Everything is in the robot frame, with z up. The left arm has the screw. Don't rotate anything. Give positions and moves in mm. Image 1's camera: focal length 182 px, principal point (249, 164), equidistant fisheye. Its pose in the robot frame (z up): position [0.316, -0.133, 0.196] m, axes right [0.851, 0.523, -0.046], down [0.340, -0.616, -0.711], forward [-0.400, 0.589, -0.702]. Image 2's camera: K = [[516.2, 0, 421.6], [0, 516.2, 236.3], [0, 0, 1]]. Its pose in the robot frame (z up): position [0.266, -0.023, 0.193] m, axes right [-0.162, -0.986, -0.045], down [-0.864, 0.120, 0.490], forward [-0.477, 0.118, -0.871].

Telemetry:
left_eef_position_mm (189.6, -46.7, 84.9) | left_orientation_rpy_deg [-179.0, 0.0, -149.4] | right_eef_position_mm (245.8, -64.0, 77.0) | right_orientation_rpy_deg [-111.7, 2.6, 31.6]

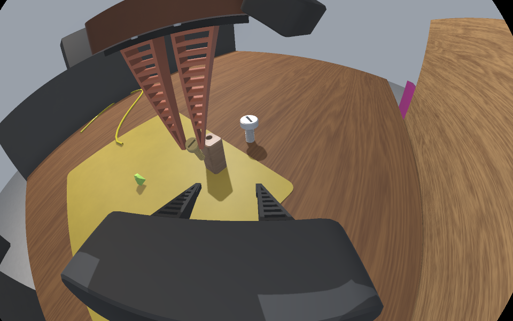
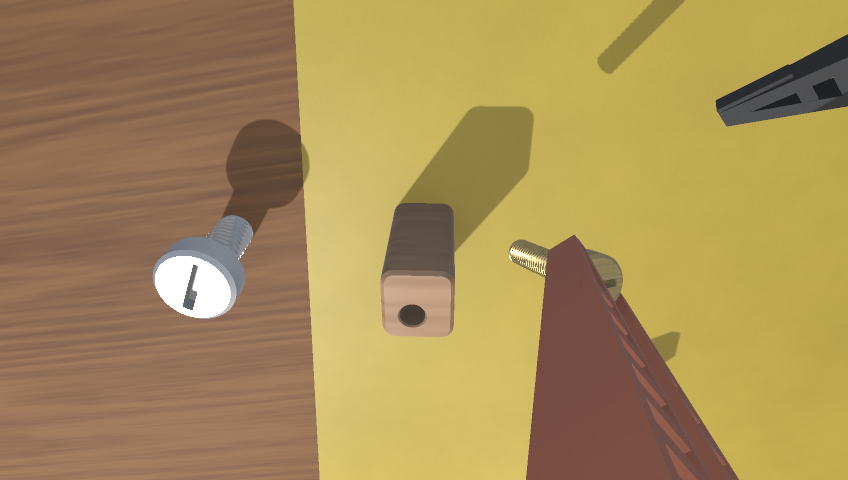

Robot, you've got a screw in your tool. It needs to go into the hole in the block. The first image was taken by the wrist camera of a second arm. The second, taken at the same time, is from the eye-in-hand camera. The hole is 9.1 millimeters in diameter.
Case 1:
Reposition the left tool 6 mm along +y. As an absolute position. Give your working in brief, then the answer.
Now at (189.6, -46.7, 84.9)
Move by (0.0, 6.0, 0.0)
x: 189.6 + 0.0 = 189.6
y: -46.7 + 6.0 = -40.7
z: 84.9 + 0.0 = 84.9
Answer: (189.6, -40.7, 84.9)

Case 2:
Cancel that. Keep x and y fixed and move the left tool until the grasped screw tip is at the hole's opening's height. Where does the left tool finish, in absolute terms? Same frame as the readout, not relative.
(189.6, -46.7, 81.7)
